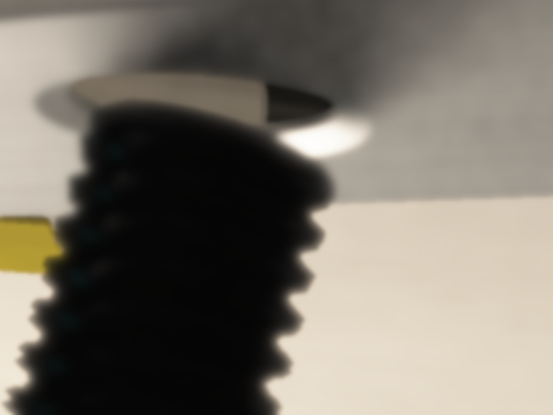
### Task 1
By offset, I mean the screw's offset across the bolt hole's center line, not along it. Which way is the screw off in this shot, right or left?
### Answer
It's off to the right.
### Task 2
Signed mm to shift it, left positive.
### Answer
0.8 mm
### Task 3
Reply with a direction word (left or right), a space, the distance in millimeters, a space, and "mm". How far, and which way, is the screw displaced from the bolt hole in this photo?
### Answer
right 0.8 mm
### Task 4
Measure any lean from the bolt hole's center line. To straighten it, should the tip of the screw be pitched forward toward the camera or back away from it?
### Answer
The tip should be pitched forward toward the camera.
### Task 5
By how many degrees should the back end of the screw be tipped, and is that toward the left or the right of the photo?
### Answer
12°, toward the right.
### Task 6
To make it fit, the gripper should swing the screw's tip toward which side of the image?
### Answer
Left
